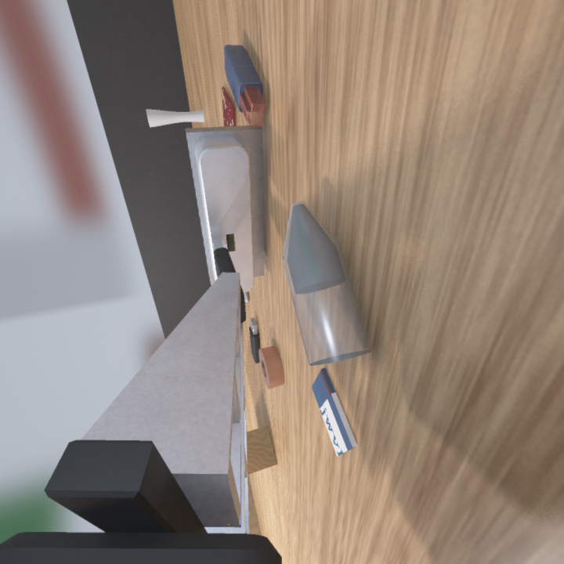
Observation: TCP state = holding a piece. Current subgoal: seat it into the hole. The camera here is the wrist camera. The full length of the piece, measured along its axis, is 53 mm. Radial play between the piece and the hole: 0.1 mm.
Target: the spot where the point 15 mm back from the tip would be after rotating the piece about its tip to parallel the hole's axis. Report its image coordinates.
(221, 262)

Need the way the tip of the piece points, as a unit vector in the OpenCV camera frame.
[-0.33, -0.65, 0.68]

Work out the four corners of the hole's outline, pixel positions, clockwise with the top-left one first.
(225, 234), (234, 233), (235, 250), (227, 252)

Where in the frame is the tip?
(217, 247)

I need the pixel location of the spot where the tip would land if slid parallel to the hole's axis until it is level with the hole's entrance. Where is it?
(216, 244)

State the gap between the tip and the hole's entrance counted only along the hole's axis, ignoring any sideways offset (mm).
2.9

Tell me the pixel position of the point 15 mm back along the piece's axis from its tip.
(222, 263)

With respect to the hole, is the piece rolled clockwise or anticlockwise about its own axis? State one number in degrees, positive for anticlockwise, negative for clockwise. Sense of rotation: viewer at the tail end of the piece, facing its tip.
0

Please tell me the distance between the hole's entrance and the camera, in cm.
17.6 cm

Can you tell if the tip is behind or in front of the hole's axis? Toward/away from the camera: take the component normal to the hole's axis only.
In front

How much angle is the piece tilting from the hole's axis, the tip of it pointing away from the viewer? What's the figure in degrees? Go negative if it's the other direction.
-4

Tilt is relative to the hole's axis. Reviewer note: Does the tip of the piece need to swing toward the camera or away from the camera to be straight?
The tip needs to swing 4° away from the camera.

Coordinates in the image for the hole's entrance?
(230, 242)

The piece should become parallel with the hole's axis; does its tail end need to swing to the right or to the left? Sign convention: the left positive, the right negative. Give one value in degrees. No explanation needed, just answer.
1
